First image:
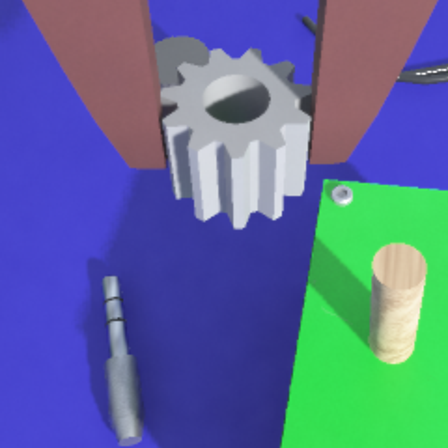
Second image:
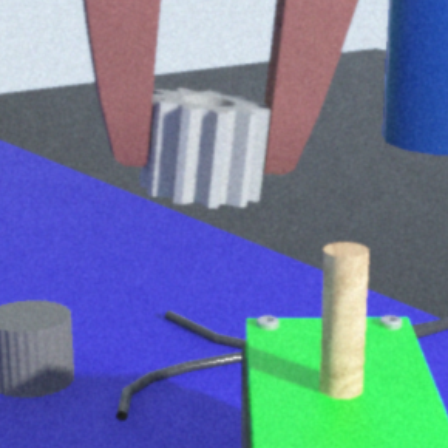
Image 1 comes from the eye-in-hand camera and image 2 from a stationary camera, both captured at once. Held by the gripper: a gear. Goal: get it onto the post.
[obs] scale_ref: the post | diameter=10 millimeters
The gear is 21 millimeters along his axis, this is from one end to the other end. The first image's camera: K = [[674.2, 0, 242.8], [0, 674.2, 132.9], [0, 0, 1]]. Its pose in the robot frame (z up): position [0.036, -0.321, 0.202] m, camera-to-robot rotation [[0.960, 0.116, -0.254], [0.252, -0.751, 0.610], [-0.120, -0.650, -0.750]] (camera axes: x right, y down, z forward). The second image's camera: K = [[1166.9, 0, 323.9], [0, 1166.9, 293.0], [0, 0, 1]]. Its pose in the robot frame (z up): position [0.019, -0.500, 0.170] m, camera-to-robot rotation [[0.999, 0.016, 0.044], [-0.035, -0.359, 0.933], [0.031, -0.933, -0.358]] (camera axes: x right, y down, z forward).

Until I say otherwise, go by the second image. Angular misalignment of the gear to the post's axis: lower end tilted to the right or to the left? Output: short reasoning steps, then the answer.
Lower end at x=199, y=191
20 mm back along its center line: x=208, y=103
If it were straight, that would be at x=199, y=103
The difference has a component of 9.5 px to the right
At about 4.56 px/mm, that's 9.5 / 4.56 = 2.1 mm
Its top leans asin(2.1 / 20) = 6° that way, so its lower end points to the left
Answer: Left

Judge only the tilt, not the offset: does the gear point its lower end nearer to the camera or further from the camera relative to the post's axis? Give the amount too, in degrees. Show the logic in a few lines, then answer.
If it were straight, the gear would be seen about 74° from end-on
It's seen about 76° from end-on
Its top leans 76 - 74 = 2° further from the camera, so its lower end points nearer to the camera
Answer: 2 deg nearer

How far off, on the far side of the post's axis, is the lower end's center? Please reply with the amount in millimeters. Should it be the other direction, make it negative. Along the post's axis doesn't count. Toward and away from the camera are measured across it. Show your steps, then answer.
The second image: lower end at x=199, y=191, post at x=346, y=249
The first image: lower end at x=238, y=170, post at x=399, y=266
Let g be the gap along the axis, d the offset away from the second image's camera, and s the offset to the right in the second image
s ≈ -33.0 mm
In the second image it looks 12.0 mm out along the axis: 0.95 g + 0.32 d + 0.02 s = 12.0
In the first image it looks 13.9 mm out along the axis: 0.5 g + 0.87 d - 0.01 s = 13.9
Solving: g = 10.0 mm, d = 9.8 mm
Answer: 9.8
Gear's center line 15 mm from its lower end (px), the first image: x=236, y=119
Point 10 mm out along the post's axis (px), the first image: x=402, y=237
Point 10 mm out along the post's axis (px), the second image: x=347, y=206
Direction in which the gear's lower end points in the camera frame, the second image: [-0.13, 0.94, 0.32]
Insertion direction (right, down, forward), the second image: [-0.03, 0.93, 0.36]
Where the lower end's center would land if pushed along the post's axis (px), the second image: x=200, y=233
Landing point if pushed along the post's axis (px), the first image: x=244, y=199
